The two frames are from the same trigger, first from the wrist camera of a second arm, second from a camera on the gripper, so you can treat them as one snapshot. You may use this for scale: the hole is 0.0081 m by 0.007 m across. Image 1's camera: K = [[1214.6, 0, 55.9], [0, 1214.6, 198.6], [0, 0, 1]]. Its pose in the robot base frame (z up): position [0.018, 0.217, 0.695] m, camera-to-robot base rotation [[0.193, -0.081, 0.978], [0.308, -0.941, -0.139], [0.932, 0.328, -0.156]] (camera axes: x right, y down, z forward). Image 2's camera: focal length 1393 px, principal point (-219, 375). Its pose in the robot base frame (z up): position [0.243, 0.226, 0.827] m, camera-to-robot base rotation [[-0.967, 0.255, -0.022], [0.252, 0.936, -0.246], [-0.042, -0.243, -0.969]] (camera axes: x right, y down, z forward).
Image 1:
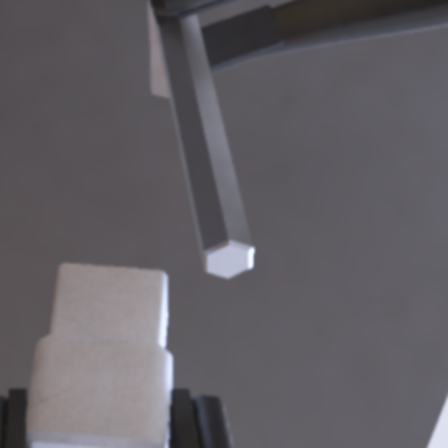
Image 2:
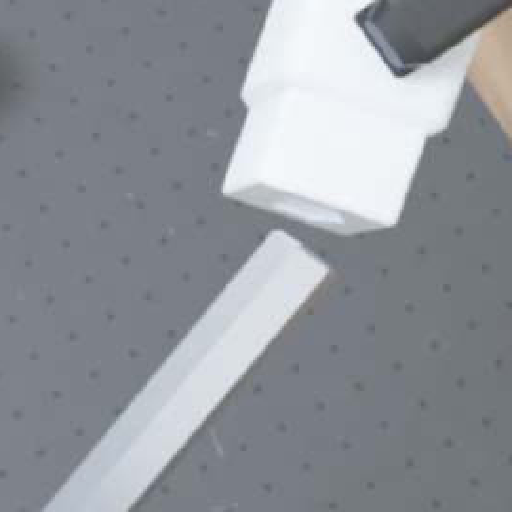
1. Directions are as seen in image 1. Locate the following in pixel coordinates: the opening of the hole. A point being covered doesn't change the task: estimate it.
(114, 289)

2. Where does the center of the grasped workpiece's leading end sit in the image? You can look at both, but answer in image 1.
(228, 261)

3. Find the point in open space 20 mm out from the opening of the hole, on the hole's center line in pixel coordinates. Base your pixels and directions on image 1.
(128, 162)

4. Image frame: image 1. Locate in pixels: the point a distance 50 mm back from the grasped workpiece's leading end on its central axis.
(181, 46)

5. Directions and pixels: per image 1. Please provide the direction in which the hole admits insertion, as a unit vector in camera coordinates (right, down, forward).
[-0.12, 0.88, -0.47]

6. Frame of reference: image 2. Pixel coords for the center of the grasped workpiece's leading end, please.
(307, 250)

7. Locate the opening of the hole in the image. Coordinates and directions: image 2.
(303, 209)

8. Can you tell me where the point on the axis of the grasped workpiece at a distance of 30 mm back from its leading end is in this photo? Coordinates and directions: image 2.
(116, 480)

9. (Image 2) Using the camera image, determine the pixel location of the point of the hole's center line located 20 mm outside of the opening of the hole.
(243, 380)

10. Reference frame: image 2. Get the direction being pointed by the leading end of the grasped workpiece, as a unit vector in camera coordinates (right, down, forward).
[0.58, -0.78, -0.23]

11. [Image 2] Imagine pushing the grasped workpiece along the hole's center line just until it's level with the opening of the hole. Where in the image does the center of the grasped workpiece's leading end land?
(330, 186)

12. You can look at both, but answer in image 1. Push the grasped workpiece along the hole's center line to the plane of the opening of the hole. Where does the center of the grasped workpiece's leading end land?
(225, 306)

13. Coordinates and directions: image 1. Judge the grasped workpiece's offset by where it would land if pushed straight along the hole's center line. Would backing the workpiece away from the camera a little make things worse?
Yes

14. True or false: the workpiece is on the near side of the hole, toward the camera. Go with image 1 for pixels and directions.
False

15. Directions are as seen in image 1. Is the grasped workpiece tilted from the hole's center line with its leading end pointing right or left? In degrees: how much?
Right, 11 deg

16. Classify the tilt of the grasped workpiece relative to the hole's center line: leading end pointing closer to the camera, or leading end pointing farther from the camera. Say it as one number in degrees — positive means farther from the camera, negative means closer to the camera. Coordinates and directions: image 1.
-18

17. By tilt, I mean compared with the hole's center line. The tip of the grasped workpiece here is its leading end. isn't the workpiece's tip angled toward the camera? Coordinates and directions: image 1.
yes
